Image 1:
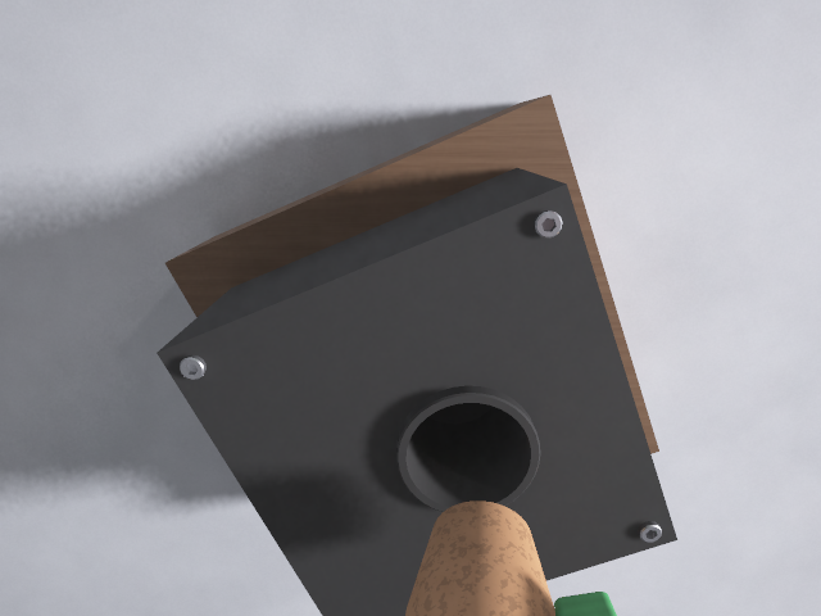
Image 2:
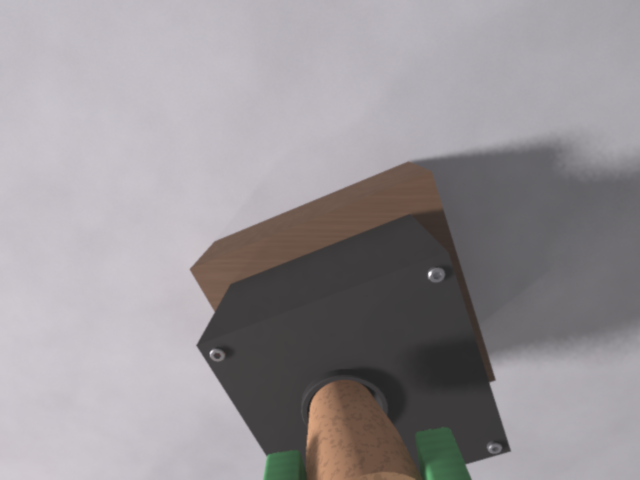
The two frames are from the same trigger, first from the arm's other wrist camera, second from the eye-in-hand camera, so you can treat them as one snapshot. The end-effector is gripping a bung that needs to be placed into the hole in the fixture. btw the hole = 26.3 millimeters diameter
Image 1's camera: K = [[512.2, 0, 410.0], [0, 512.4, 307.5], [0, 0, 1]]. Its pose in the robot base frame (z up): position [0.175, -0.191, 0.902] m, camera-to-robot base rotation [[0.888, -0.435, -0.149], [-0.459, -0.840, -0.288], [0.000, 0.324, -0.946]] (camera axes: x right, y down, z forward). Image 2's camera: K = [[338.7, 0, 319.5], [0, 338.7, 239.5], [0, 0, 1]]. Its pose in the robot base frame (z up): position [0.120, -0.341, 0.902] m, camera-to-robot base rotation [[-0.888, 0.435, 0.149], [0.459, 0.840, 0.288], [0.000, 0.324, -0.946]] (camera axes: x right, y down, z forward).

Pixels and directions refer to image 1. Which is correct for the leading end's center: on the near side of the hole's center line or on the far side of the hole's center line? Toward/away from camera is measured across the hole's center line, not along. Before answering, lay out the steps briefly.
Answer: Image 1: leading end at (481, 538), hole at (468, 458)
Image 2: leading end at (341, 408), hole at (344, 411)
Let g be the gap along the axis, d the offset away from image 1's camera, and s the offset to the right in image 1
s ≈ -0.2 mm
In image 1 it looks 15.4 mm out along the axis: 0.58 g + 0.81 d = 15.4
In image 2 it looks -1.0 mm out along the axis: 0.72 g - 0.69 d + 0.06 s = -1.0
Solving: g = 10.0 mm, d = 11.9 mm
=> Far side
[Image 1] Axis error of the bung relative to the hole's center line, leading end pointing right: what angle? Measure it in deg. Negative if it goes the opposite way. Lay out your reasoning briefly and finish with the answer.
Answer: Leading end at (481, 538)
10 mm back along its center line: (481, 583)
If it were straight, that would be at (488, 579)
The difference has a component of 8.1 px left
At about 5.53 px/mm, that's 8.1 / 5.53 = 1.5 mm
Its back end leans asin(1.5 / 10) = 9° that way, so its leading end points right
=> 9
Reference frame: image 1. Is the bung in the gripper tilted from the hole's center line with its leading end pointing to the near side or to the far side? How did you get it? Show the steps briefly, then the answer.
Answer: If it were straight, the bung would be seen about 44° from end-on
It's seen about 48° from end-on
Its back end leans 48 - 44 = 4° to the far side, so its leading end points to the near side
=> Near side
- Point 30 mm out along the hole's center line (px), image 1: (489, 574)
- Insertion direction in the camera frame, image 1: [0.00, -0.32, 0.95]
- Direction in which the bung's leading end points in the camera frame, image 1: [0.13, -0.41, 0.90]
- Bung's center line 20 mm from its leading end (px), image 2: (357, 464)
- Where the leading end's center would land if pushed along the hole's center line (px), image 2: (339, 384)
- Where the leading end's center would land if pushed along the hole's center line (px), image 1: (475, 503)
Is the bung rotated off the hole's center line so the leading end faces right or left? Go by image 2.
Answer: Left
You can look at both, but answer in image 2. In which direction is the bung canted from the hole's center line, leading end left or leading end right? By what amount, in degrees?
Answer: Left, 8°
